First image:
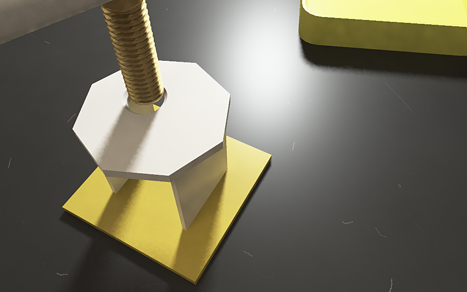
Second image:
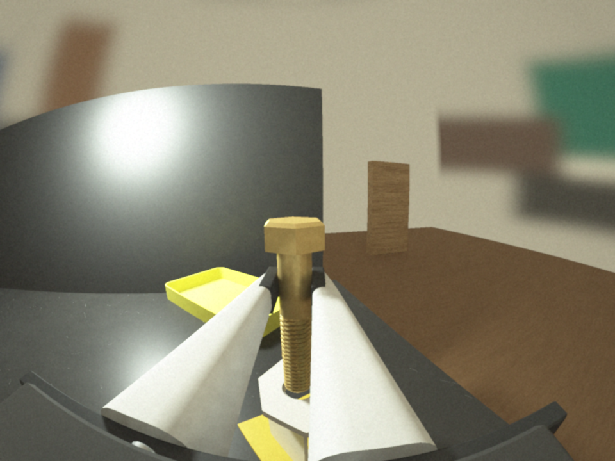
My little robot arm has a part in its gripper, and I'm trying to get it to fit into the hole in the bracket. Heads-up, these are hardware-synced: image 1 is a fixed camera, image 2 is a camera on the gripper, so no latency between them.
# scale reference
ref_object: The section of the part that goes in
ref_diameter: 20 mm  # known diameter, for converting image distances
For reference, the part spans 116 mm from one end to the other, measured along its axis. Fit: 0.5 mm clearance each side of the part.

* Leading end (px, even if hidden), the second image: (298, 384)
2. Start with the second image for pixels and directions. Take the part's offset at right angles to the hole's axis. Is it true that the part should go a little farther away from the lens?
No
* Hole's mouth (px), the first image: (144, 97)
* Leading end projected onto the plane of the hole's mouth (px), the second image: (298, 385)
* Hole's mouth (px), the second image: (299, 387)
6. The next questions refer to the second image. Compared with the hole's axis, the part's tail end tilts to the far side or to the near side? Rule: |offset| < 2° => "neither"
neither
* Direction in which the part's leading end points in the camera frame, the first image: [0.01, 0.59, 0.80]
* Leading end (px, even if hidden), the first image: (146, 92)
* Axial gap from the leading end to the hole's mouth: 1.9 mm
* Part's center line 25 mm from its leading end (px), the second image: (297, 357)
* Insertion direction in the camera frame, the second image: [0.01, 0.99, 0.16]
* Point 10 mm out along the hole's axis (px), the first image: (141, 84)
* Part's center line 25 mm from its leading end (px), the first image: (137, 58)
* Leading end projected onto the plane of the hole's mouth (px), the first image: (147, 95)
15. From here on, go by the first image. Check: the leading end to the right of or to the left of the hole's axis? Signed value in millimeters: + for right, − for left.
1.5
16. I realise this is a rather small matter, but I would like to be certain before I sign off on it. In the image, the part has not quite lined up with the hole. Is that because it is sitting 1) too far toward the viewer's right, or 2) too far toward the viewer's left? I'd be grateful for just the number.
1
